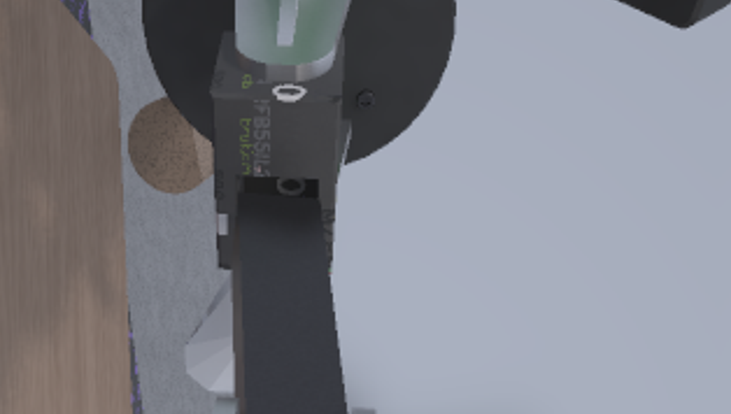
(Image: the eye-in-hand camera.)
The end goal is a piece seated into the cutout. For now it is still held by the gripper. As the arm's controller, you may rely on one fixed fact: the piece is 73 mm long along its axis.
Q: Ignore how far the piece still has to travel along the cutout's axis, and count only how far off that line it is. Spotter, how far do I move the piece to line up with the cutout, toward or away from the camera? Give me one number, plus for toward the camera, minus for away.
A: -2.1 mm
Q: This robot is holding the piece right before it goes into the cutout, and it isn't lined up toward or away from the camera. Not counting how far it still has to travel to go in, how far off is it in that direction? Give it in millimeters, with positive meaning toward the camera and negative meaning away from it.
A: +2.1 mm
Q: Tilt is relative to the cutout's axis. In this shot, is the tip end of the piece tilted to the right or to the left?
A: It's tilted to the left.
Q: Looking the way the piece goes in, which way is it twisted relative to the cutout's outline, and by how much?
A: Clockwise, 6.3°
